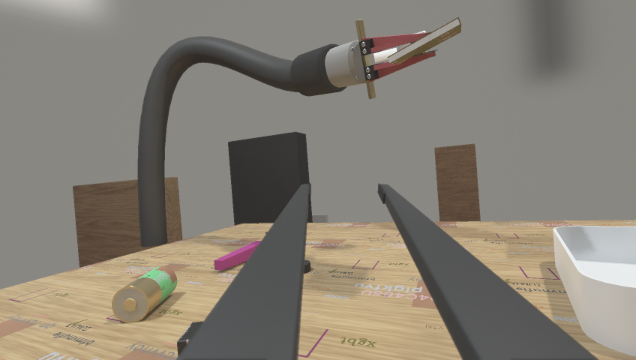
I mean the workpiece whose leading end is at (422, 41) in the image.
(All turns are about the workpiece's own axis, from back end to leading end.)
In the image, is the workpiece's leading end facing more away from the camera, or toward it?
toward

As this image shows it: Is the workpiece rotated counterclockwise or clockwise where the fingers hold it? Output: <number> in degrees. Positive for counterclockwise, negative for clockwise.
15.4

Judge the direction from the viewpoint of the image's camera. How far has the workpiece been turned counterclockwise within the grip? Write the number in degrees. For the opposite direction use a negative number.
15.4

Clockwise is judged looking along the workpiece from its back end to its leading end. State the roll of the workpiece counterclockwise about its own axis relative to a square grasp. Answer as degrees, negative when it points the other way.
-15.4

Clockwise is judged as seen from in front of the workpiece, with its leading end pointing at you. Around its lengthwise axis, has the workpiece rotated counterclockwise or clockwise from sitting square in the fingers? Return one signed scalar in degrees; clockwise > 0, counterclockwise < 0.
-15.4
